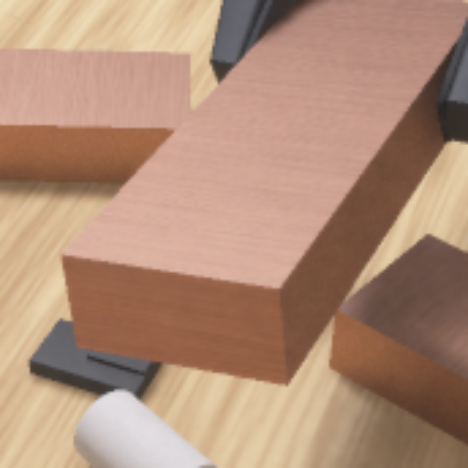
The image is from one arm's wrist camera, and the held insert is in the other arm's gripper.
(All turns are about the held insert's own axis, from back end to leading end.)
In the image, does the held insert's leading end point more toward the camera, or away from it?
Toward
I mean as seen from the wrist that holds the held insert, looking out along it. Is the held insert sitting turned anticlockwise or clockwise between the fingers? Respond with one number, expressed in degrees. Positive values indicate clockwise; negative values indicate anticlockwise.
4.3
